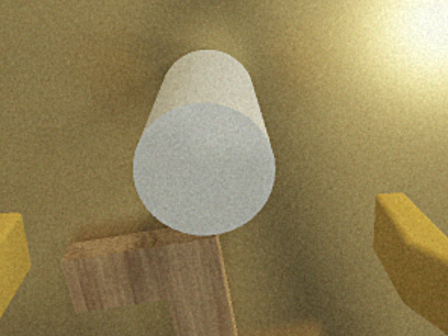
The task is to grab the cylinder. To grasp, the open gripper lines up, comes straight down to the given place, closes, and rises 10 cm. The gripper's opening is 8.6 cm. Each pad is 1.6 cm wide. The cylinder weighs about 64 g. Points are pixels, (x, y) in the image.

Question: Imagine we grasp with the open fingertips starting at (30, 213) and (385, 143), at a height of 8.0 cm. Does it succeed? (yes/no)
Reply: no
